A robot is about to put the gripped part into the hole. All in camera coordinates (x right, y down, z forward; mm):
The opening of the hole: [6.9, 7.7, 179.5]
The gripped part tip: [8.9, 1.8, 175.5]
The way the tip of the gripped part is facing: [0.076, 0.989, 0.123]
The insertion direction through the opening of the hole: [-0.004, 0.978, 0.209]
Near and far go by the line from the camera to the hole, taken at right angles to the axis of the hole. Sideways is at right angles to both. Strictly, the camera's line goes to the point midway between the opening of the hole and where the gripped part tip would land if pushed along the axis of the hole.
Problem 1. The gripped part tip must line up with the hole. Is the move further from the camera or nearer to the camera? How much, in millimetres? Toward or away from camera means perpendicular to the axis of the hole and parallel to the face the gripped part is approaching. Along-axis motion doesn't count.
Further, 2.6 mm
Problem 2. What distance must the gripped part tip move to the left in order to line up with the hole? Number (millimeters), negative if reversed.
2.0
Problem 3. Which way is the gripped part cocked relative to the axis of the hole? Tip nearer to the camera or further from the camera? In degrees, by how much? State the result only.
Nearer, 5 degrees
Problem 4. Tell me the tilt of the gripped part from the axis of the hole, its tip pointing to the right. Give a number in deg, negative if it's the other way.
5
